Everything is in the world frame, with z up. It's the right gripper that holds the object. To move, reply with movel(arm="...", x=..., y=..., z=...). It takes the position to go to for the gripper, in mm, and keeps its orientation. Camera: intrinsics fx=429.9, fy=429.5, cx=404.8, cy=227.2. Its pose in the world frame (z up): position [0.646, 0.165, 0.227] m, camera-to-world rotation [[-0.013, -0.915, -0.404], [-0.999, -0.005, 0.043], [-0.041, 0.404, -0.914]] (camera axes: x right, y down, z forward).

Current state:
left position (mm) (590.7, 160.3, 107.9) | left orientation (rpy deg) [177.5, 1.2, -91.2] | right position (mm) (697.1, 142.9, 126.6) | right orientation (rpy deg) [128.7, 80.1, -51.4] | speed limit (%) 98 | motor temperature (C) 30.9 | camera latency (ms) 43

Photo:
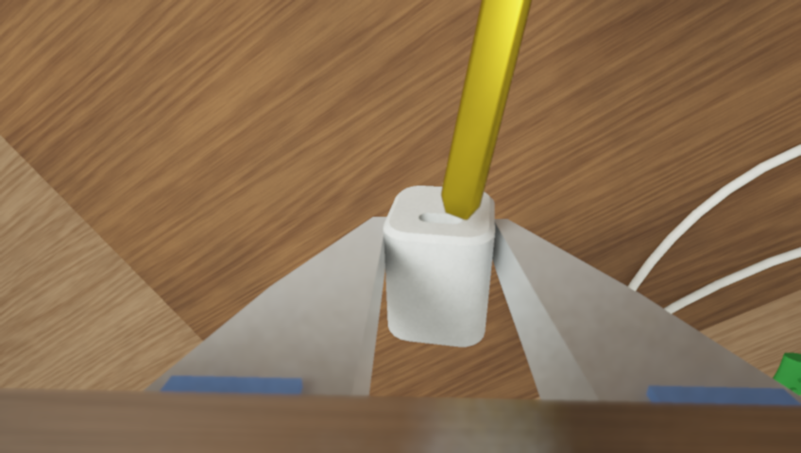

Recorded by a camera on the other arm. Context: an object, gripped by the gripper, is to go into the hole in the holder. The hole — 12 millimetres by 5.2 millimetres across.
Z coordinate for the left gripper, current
107.9 mm
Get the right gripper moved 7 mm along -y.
movel(arm="right", x=697.1, y=135.9, z=126.6)
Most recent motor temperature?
30.9 C
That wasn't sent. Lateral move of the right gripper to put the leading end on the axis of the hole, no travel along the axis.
movel(arm="right", x=698.4, y=146.2, z=115.0)
